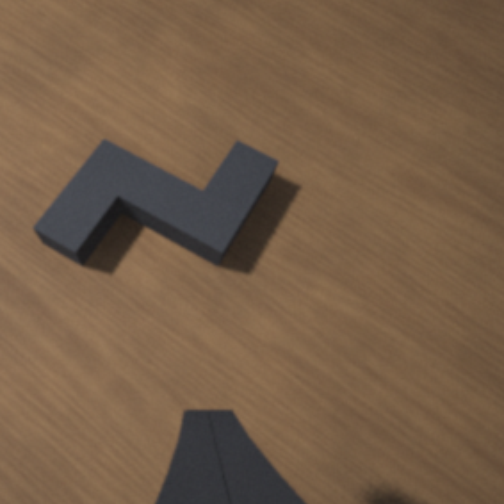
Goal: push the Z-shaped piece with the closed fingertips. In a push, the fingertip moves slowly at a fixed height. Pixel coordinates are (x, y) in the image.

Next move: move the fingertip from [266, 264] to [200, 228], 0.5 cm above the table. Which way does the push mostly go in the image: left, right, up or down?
left

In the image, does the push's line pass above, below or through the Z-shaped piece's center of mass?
Through it

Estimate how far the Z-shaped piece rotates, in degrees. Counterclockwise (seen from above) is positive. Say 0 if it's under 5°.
0
